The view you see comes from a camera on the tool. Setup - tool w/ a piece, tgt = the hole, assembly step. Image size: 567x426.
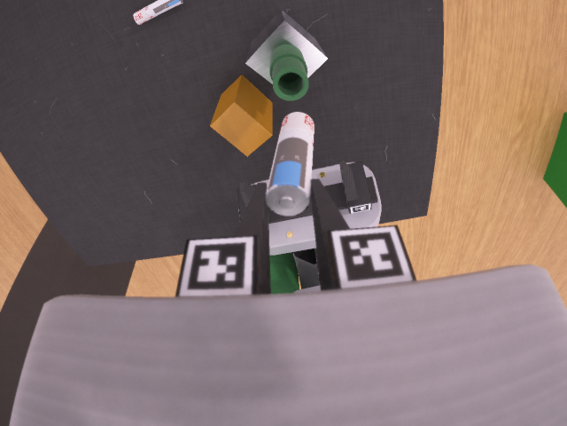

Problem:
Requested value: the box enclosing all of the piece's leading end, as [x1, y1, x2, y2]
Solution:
[282, 111, 314, 139]

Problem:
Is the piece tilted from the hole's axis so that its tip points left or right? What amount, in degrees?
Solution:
right, 8°

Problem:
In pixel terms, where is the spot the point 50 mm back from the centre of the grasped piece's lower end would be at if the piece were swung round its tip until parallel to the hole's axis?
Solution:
[309, 199]

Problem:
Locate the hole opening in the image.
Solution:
[290, 84]

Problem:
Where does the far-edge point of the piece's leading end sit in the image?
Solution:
[300, 139]

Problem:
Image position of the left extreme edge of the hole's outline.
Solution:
[278, 86]

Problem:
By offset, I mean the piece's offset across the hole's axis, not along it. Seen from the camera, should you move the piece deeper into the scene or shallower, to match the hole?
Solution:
Deeper

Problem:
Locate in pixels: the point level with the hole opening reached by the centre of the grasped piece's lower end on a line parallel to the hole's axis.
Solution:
[290, 81]

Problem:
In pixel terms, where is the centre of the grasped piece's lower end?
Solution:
[298, 125]

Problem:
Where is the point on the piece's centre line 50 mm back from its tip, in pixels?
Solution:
[287, 201]

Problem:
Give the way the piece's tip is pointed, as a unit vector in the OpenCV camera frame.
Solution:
[0.11, -0.70, 0.71]

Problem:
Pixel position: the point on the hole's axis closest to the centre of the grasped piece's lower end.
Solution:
[298, 130]

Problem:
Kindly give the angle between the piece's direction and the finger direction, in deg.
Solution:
8°

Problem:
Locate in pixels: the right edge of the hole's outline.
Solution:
[303, 82]

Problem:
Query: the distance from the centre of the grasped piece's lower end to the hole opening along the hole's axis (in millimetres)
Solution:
60.7 mm
